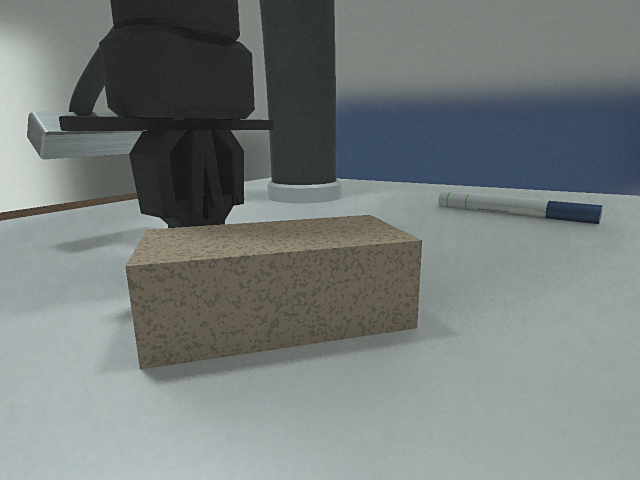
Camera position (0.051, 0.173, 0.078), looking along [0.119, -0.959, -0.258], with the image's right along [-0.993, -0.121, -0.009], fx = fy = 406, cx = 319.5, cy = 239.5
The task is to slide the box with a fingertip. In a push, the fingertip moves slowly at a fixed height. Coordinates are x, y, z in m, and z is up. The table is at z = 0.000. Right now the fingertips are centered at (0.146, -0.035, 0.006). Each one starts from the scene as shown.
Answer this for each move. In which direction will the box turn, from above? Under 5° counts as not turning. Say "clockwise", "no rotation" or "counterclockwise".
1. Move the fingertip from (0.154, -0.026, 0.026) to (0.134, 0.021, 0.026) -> counterclockwise
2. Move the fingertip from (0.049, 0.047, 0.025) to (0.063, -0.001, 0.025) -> counterclockwise
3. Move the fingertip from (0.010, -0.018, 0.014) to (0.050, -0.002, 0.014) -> no rotation
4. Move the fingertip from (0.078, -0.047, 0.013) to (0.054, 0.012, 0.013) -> clockwise
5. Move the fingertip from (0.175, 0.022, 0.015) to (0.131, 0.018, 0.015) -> no rotation
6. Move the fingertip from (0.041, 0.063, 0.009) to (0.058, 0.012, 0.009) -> counterclockwise
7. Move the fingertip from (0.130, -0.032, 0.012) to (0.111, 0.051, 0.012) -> counterclockwise
